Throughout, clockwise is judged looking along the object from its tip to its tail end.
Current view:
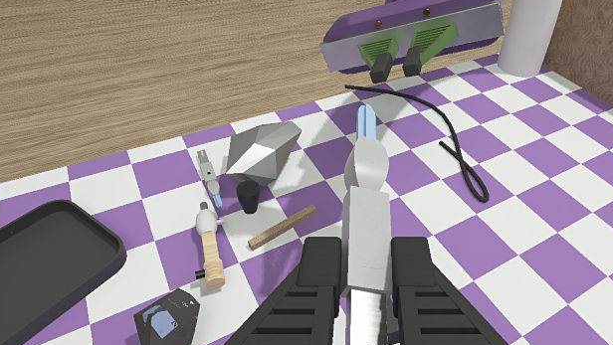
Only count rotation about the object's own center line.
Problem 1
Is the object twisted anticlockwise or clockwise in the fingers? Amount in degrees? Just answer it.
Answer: 19° anticlockwise
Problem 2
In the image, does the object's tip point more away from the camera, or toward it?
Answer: away
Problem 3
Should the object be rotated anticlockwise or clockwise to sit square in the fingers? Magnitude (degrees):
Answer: 19° clockwise
